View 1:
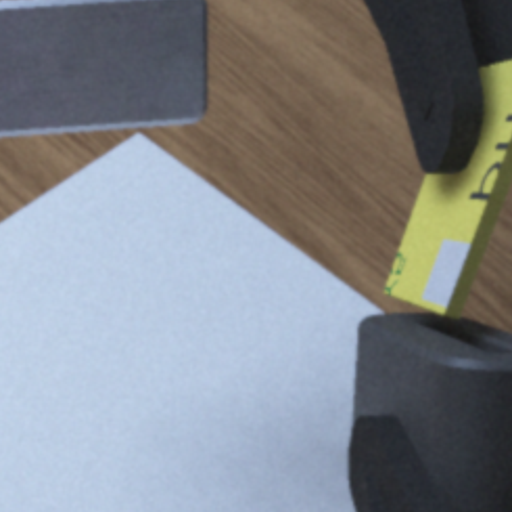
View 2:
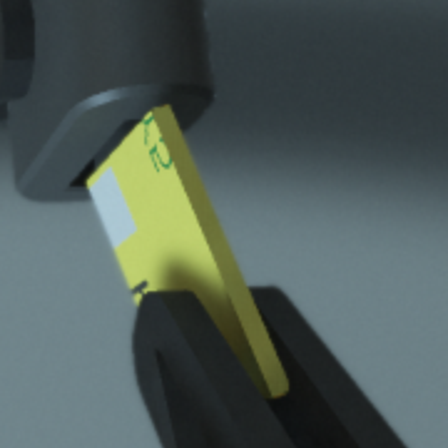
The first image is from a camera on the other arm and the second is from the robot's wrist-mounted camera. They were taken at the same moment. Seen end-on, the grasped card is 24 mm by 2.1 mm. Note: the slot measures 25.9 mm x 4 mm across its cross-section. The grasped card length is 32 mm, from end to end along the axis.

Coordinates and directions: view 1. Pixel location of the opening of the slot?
(464, 334)

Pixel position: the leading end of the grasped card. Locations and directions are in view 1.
(417, 305)

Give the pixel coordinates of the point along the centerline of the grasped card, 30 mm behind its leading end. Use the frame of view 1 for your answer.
(501, 80)

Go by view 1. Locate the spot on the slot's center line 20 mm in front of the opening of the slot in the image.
(480, 170)

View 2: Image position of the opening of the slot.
(110, 158)

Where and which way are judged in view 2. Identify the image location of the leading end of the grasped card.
(123, 145)

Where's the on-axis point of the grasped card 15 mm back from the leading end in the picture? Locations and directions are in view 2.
(174, 266)

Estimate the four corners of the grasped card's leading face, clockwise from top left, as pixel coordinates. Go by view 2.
(149, 109), (168, 103), (101, 175), (85, 181)

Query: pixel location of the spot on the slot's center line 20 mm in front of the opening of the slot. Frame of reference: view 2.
(127, 316)

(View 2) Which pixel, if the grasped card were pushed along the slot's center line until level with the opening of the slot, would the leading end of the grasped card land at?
(121, 126)

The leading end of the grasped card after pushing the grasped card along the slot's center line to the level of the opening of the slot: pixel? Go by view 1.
(416, 322)

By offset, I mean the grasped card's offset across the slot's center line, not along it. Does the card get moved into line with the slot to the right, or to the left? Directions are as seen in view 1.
right

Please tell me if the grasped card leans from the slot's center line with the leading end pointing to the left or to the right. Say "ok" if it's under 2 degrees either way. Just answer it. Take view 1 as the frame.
Left

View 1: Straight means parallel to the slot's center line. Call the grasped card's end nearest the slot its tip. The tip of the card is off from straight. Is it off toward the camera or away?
toward

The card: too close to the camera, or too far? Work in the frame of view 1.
Too far

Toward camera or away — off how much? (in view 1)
10 mm away from the camera.

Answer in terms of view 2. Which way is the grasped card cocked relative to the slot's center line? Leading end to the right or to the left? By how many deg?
Left, 16 degrees
